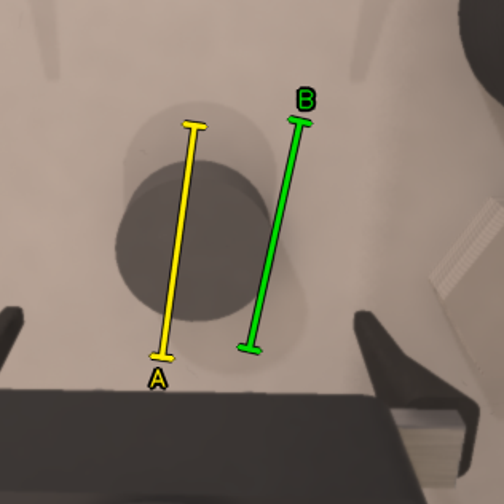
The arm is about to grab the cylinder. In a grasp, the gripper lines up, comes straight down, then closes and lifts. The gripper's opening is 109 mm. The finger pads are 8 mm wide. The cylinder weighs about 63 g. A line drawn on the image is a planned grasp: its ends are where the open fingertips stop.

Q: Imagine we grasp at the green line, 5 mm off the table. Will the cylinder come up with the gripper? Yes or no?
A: No
